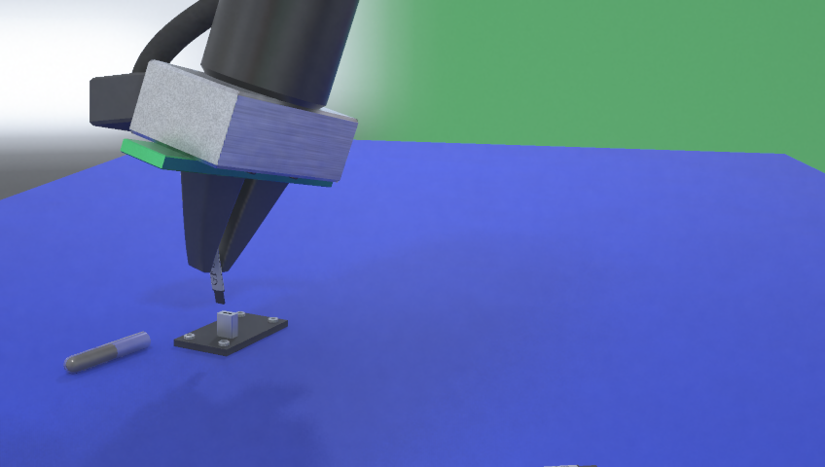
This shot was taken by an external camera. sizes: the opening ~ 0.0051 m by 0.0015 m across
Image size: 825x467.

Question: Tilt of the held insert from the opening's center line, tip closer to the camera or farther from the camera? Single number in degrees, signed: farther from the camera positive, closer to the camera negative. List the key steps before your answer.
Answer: If it were straight, the held insert would be seen about 74° from end-on
It's seen about 62° from end-on
Its back end leans 74 - 62 = 12° closer to the camera, so its tip points farther from the camera
Final answer: 12
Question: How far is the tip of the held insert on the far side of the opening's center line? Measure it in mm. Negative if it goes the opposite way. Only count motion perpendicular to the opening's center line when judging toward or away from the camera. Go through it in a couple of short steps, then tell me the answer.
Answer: Tip at (220, 303), opening at (227, 313)
Gap along the axis ≈ 8.8 mm
Pushed straight in, it lands at (220, 320)
Its miss has a component of 7.1 px closer to the camera
Scale that way ≈ 0.6 px/mm
Offset = 7.1 / 0.6 = 11.8 mm
Final answer: -11.8
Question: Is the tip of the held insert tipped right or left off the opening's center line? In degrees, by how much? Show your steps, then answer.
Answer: Tip at (220, 303)
20 mm back along its center line: (214, 266)
If it were straight, that would be at (219, 262)
The difference has a component of 4.9 px left
At about 2.14 px/mm, that's 4.9 / 2.14 = 2.3 mm
Its back end leans asin(2.3 / 20) = 7° that way, so its tip points right
Final answer: right, 7°
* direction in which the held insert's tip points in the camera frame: [0.05, 0.90, 0.43]
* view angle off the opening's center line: 73°
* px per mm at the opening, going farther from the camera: 0.6
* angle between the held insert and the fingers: 27°
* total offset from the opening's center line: 12.3 mm
